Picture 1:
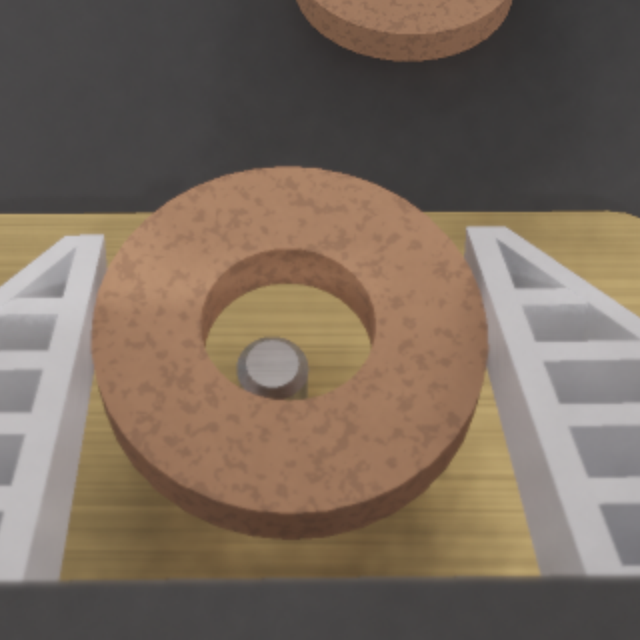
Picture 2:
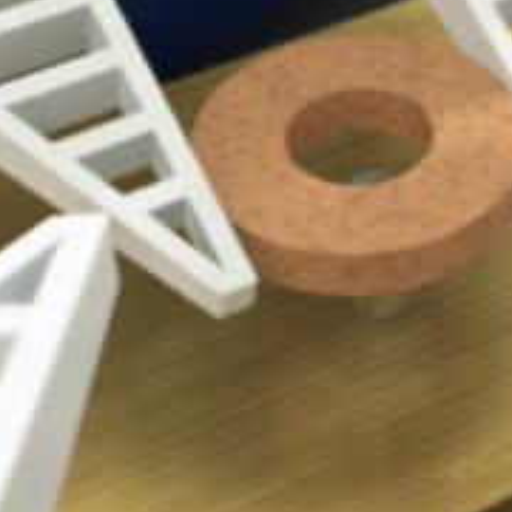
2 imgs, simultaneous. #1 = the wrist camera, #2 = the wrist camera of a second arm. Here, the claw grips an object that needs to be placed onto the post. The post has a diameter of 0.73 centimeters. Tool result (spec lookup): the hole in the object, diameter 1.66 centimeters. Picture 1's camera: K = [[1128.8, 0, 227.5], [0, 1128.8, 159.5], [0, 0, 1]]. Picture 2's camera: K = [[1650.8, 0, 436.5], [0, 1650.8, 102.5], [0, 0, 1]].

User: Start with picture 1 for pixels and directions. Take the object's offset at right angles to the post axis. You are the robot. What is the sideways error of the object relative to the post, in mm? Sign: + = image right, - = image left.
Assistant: +2 mm
